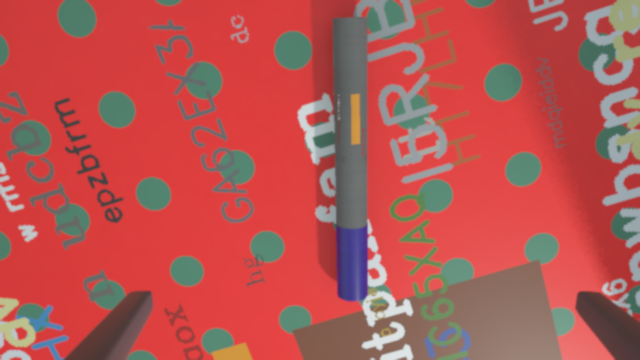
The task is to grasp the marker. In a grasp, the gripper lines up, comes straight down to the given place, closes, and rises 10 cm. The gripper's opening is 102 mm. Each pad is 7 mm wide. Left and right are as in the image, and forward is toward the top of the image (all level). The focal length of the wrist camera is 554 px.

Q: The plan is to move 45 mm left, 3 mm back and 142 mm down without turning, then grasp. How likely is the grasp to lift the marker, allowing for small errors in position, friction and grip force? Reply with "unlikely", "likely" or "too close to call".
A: unlikely

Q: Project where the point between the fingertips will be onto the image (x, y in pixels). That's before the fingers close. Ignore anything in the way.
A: [251, 161]

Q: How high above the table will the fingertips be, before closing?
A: 10 mm

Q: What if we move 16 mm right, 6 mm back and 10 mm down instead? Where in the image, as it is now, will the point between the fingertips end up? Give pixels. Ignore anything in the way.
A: [423, 303]

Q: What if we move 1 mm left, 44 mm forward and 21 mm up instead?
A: [374, 138]

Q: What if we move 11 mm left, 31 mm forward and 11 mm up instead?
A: [319, 192]

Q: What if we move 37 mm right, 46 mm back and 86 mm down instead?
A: [437, 297]

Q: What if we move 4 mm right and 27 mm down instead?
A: [372, 254]

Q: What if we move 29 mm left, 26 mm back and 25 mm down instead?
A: [258, 338]
